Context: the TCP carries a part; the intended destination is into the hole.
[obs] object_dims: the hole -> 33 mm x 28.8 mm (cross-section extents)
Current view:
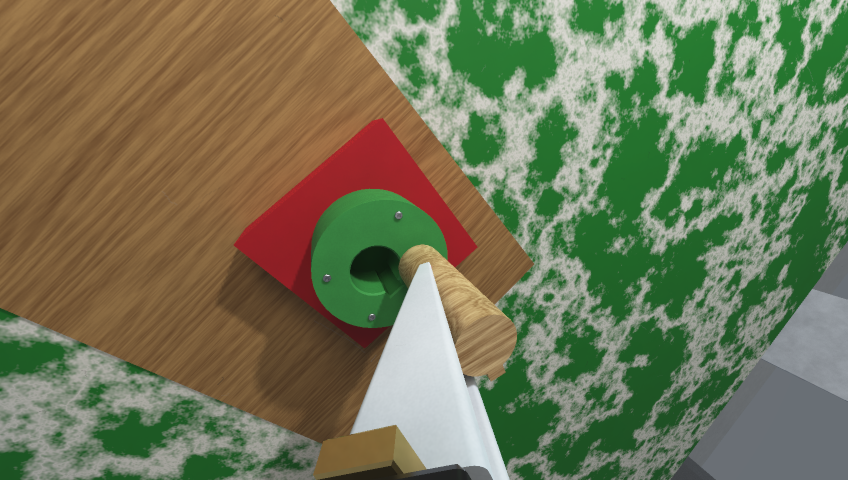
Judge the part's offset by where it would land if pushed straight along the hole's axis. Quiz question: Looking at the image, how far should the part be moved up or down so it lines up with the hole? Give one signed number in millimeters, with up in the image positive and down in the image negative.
-1.1 mm

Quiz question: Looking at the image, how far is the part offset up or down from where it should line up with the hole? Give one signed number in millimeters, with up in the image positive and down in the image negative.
+1.1 mm

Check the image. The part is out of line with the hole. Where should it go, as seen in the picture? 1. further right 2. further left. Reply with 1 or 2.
2

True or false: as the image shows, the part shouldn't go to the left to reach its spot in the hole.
False

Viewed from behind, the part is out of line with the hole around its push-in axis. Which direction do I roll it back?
Counterclockwise

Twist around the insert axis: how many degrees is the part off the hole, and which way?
15.3°, clockwise
